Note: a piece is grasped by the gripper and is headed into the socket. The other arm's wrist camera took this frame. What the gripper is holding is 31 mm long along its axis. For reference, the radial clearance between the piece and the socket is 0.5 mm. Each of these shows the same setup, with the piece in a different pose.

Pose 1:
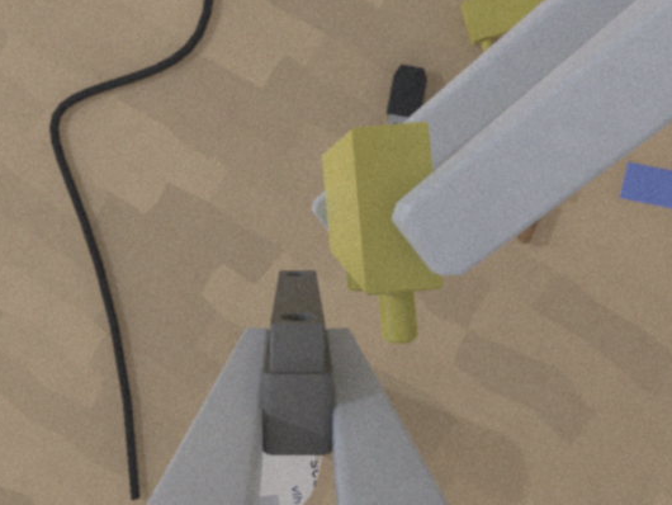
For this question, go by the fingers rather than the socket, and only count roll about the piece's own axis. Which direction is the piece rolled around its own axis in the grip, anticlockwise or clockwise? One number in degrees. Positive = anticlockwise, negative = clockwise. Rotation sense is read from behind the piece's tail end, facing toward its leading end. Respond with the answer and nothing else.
-7
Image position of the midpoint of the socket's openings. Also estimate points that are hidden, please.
(297, 291)
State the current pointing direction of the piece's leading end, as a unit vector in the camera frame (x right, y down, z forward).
[0.09, 1.00, 0.01]

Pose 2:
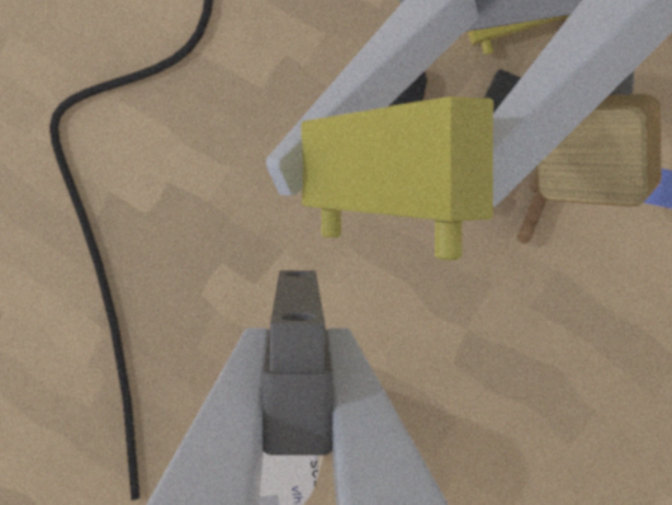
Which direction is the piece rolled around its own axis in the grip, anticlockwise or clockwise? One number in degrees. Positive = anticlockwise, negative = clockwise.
-19
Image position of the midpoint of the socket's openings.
(297, 291)
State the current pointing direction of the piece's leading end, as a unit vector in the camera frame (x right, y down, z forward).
[0.01, 1.00, 0.04]

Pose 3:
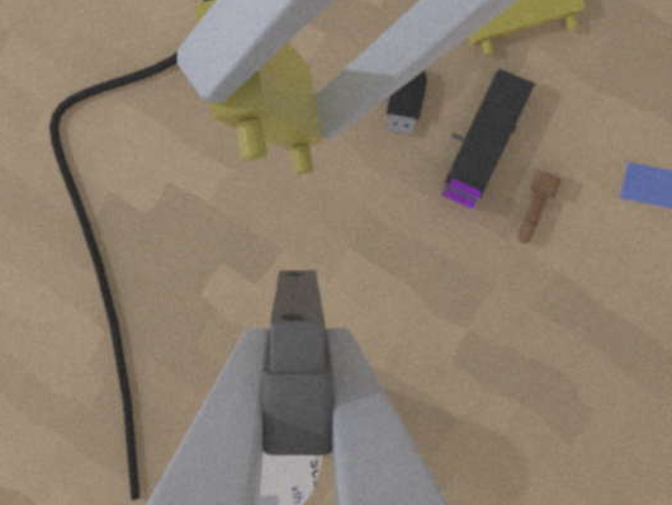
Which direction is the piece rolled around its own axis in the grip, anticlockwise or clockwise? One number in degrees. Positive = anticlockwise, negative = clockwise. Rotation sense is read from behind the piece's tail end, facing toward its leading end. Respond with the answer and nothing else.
8
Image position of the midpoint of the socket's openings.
(297, 291)
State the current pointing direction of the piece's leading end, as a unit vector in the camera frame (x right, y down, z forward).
[0.16, 0.98, -0.07]

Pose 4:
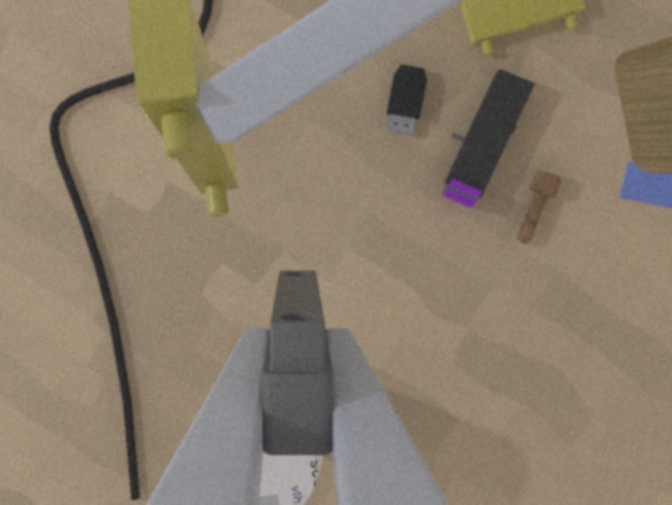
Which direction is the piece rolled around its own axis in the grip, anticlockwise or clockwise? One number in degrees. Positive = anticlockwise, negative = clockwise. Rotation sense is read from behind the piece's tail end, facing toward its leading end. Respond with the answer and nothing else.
-18
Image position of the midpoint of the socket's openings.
(297, 291)
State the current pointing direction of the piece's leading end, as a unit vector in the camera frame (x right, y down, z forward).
[0.15, 0.95, -0.27]

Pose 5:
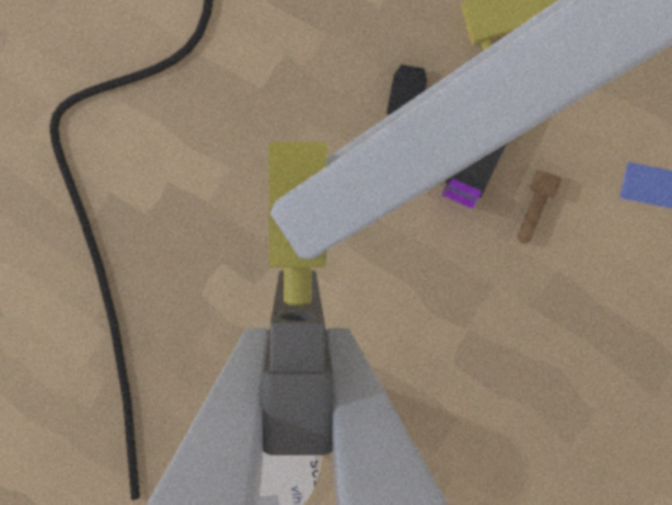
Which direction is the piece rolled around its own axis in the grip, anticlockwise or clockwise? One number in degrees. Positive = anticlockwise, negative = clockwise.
0
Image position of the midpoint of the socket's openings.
(297, 291)
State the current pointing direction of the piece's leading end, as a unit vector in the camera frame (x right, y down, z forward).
[0.00, 1.00, 0.05]

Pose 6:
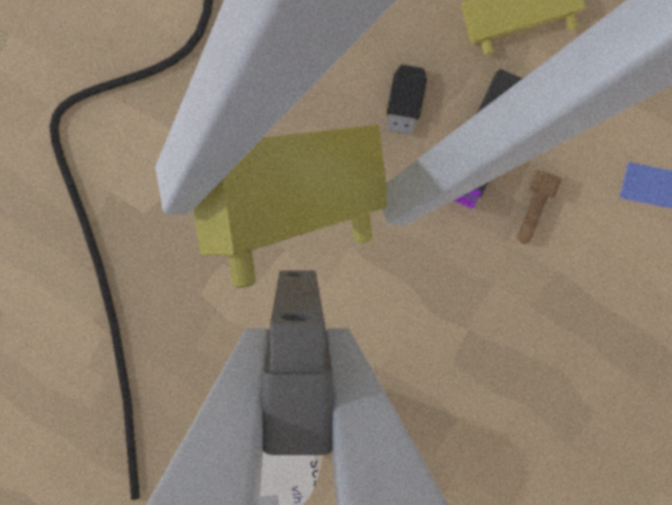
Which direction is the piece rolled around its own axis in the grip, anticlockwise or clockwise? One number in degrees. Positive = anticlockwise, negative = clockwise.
11
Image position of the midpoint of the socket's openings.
(297, 291)
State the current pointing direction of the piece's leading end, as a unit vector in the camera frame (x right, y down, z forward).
[0.14, 0.99, 0.08]

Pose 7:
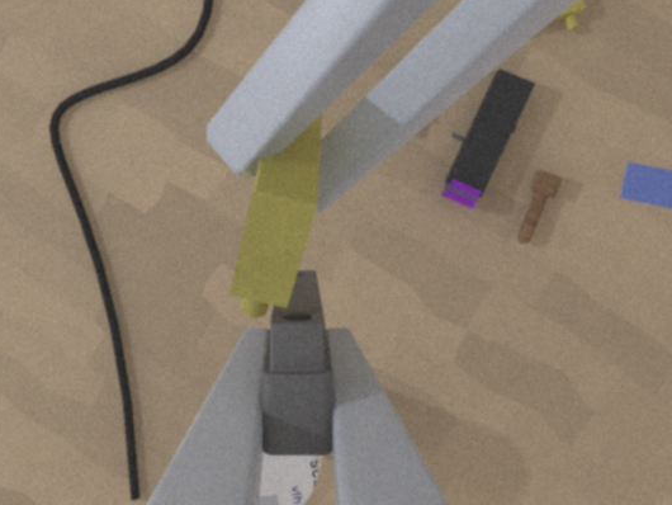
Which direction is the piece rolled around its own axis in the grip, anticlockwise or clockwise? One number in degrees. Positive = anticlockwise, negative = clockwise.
31
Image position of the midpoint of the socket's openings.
(297, 291)
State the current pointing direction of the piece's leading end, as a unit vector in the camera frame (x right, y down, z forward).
[-0.22, 0.81, 0.54]

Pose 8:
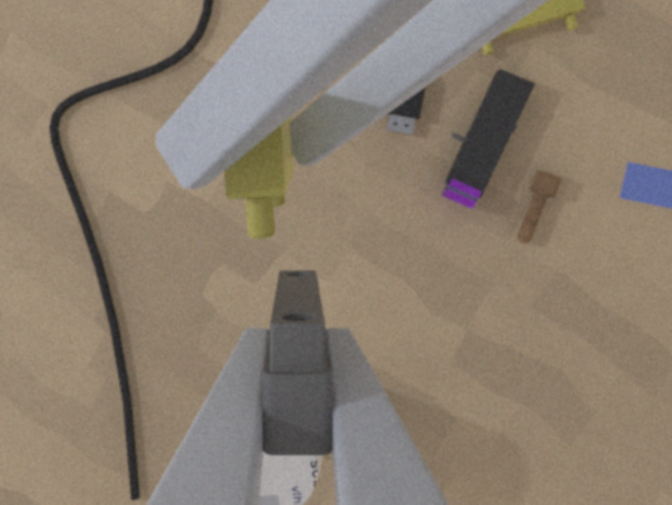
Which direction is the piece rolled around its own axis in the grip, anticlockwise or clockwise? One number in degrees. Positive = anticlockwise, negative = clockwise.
23
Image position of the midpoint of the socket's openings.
(297, 291)
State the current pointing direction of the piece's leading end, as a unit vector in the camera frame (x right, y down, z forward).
[0.06, 0.99, 0.11]
